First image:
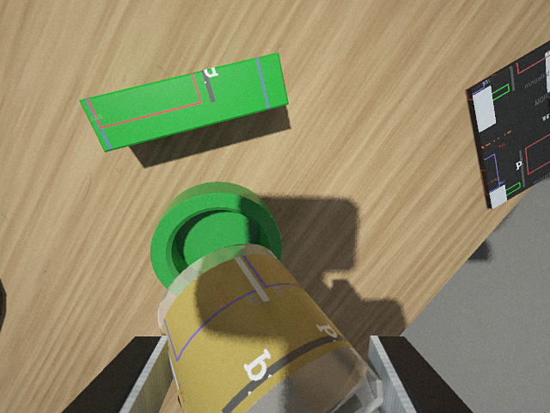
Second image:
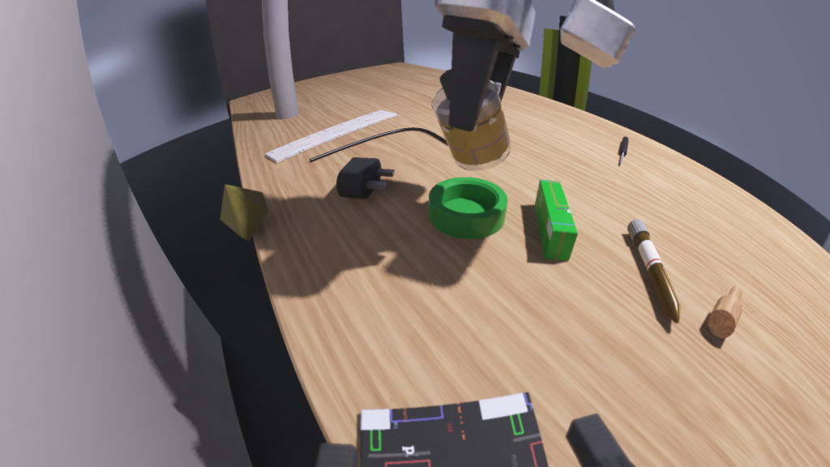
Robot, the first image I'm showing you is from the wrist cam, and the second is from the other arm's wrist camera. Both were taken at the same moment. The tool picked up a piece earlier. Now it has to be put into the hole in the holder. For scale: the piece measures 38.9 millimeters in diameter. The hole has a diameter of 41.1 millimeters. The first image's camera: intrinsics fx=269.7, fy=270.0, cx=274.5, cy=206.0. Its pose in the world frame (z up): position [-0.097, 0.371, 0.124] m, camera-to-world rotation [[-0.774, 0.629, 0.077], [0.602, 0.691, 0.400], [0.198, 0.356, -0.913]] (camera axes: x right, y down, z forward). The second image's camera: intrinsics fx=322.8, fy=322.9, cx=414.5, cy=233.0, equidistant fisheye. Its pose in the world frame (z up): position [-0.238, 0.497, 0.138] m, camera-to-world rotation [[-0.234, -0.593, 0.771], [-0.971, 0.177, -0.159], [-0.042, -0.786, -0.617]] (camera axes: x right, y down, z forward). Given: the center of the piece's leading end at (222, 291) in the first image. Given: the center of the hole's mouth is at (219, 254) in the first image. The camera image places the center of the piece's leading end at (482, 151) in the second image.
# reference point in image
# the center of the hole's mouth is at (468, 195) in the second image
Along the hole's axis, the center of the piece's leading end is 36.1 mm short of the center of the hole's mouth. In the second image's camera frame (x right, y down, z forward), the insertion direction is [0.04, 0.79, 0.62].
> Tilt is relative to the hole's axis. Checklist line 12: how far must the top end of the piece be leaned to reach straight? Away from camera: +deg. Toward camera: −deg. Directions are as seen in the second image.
17.8°
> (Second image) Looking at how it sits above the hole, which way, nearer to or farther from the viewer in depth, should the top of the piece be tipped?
Away from the viewer
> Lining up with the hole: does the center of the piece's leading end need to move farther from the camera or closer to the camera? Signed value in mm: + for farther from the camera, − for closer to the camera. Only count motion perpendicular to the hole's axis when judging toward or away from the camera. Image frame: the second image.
3.1
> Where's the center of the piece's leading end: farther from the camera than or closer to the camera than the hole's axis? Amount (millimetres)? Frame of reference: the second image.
closer, 3.1 mm
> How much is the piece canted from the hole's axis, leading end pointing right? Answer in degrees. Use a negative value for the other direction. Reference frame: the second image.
16.3
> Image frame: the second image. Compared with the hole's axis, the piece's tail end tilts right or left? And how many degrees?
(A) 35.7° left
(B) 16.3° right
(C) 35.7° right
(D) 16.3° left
D
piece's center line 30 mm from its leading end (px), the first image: (272, 382)
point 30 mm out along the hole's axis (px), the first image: (220, 300)
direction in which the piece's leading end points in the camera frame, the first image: [-0.52, -0.49, 0.70]
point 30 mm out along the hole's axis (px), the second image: (470, 157)
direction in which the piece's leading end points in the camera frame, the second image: [0.37, 0.56, 0.74]
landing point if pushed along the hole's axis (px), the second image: (479, 198)
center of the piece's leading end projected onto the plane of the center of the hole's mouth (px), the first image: (220, 237)
